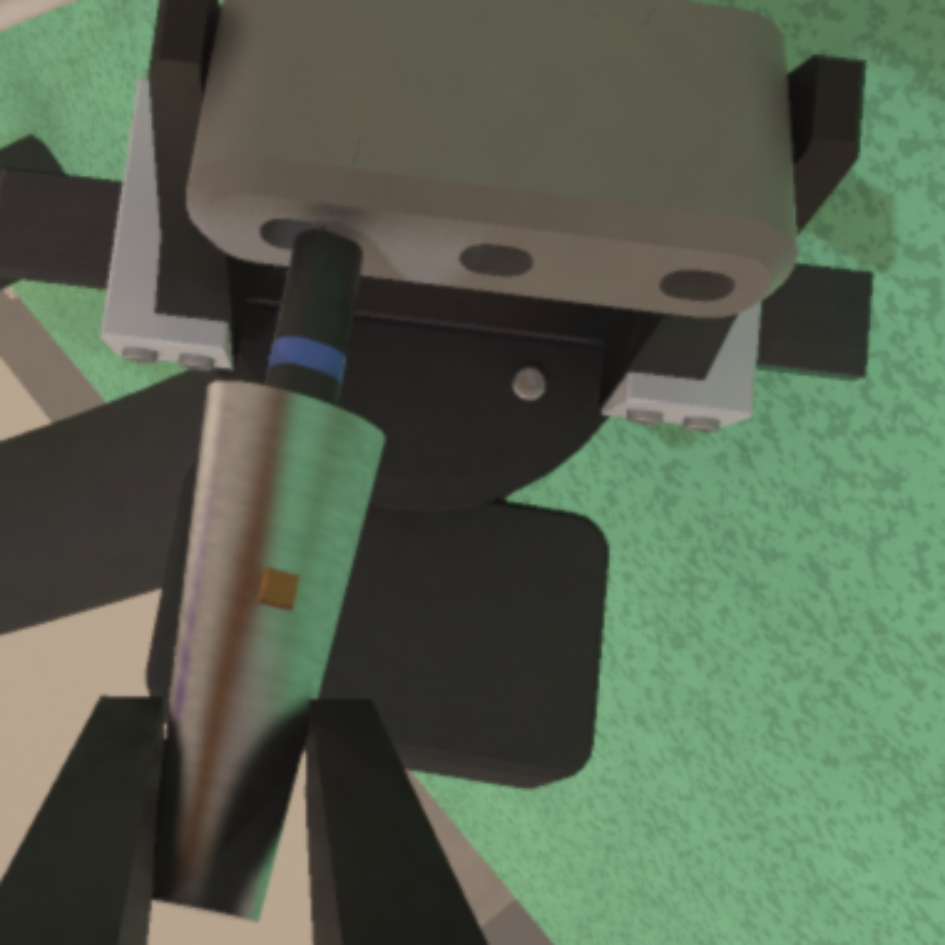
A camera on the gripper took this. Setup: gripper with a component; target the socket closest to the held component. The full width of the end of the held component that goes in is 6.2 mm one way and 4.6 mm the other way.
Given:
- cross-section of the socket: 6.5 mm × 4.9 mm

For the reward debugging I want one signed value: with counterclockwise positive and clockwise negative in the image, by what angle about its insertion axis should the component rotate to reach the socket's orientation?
20.3°
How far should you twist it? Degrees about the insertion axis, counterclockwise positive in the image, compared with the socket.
+20.3
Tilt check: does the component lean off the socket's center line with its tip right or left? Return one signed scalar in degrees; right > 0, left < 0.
+3.0
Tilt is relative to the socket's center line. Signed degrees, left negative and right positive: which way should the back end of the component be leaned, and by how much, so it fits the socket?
+3.0°
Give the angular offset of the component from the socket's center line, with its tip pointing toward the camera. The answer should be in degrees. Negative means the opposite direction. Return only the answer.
+2.5
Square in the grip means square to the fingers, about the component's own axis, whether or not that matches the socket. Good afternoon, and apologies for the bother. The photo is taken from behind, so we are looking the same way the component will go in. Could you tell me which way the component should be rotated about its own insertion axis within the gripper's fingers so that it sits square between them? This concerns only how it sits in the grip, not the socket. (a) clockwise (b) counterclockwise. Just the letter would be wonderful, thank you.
b
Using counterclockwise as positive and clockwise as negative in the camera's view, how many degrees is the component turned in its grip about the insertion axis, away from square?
-19.7°
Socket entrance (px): (296, 235)
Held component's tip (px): (329, 246)
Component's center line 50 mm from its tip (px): (215, 846)
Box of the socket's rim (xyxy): [259, 218, 332, 252]
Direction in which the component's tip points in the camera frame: [0.17, -0.89, 0.42]
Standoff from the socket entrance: 1.3 mm
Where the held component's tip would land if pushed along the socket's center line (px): (331, 233)
